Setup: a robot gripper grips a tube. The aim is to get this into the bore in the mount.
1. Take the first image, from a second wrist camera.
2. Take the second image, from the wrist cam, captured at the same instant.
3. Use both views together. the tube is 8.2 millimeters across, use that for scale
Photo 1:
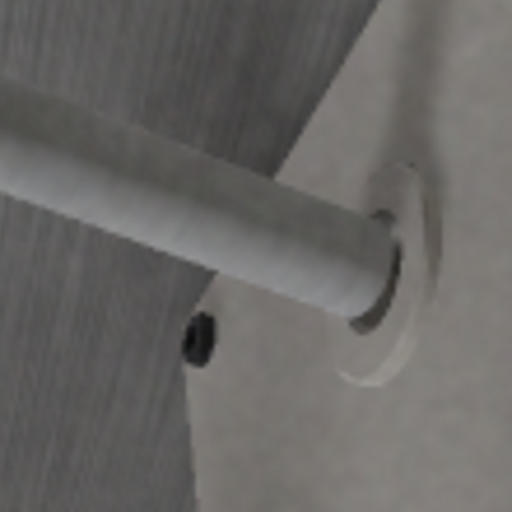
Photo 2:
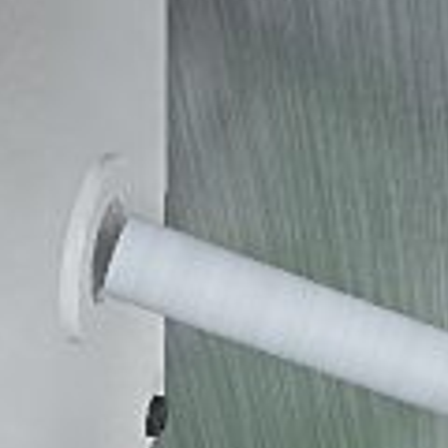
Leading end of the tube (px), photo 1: [362, 269]
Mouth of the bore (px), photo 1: [372, 272]
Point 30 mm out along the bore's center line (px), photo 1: [24, 203]
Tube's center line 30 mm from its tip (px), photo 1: [45, 149]
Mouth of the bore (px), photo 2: [107, 251]
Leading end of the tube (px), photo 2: [118, 254]
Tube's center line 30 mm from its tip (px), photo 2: [413, 362]
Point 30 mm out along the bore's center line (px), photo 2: [417, 317]
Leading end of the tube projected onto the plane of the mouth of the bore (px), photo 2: [108, 252]
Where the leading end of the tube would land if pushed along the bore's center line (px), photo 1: [372, 271]

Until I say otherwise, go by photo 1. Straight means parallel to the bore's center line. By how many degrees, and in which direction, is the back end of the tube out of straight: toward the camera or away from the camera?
8°, toward the camera

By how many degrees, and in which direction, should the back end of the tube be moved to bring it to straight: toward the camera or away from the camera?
8°, away from the camera

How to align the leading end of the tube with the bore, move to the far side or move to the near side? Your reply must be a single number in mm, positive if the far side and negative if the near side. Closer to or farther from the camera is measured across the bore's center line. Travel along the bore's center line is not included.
0.0

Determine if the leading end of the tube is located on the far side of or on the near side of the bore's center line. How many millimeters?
0.0 mm
